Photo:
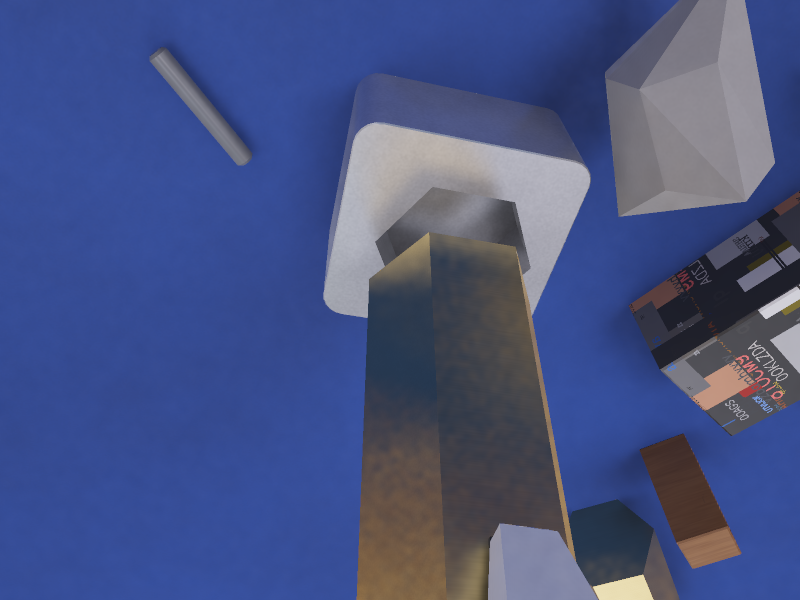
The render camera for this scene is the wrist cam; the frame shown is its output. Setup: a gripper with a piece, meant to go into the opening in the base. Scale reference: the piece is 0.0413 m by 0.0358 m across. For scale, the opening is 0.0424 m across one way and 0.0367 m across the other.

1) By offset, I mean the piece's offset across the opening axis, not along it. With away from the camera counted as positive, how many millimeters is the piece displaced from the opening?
1.5 mm

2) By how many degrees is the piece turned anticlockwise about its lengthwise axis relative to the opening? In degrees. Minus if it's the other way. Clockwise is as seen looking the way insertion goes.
0

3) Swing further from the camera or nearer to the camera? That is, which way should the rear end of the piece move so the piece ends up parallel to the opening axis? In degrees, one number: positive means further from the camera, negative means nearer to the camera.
-9

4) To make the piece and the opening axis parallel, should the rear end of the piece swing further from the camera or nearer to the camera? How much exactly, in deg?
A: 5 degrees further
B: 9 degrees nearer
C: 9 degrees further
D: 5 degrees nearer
B

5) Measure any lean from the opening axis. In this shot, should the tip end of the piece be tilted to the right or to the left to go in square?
It should be tilted to the left.

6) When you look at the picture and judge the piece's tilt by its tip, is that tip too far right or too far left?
The tip is too far right.

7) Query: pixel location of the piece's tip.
(451, 291)

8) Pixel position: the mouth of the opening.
(454, 255)

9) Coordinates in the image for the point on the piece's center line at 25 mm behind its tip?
(457, 373)

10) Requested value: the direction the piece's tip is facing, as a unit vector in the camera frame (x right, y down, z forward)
[0.00, -0.74, 0.67]

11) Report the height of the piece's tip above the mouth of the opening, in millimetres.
13.2

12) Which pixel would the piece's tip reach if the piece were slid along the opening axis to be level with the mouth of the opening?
(446, 261)
